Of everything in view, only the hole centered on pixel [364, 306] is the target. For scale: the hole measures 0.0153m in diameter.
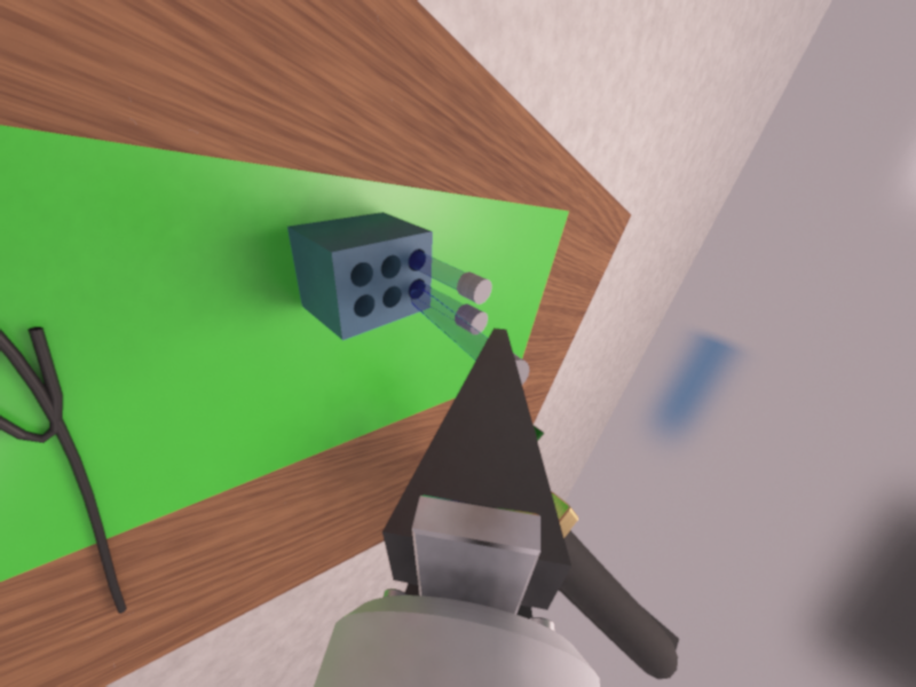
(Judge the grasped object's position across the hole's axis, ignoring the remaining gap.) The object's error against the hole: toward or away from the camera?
Away

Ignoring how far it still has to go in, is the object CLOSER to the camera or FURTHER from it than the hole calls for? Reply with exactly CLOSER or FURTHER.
FURTHER

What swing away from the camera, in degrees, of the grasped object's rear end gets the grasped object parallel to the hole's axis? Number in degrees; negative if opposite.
15.1

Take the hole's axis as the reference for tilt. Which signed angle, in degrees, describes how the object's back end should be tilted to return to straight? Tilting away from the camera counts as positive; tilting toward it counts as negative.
+15.1°

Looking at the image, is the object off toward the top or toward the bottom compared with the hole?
It's off toward the top of the image.

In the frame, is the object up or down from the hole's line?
It's up from the line in the frame.

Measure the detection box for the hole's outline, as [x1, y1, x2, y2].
[353, 294, 375, 317]

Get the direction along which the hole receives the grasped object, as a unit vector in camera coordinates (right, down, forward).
[-0.69, -0.43, 0.57]

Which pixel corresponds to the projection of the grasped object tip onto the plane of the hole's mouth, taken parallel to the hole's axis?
(398, 284)

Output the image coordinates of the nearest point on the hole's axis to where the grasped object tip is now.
(378, 315)
